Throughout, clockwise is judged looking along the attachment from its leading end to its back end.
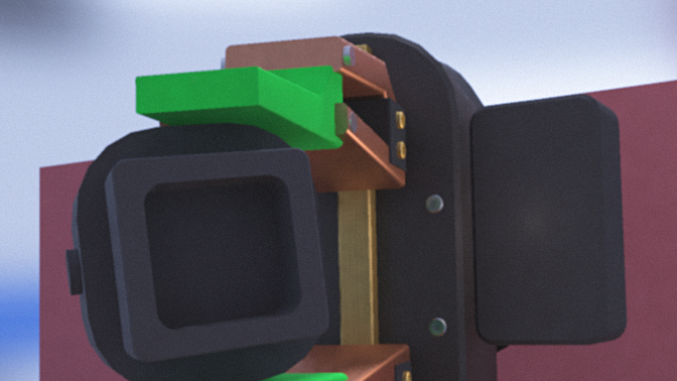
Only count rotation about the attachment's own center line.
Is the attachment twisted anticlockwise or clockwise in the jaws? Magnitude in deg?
Anticlockwise, 6°
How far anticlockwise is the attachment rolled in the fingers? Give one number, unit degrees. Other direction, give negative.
6
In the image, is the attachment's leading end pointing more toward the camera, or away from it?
Toward
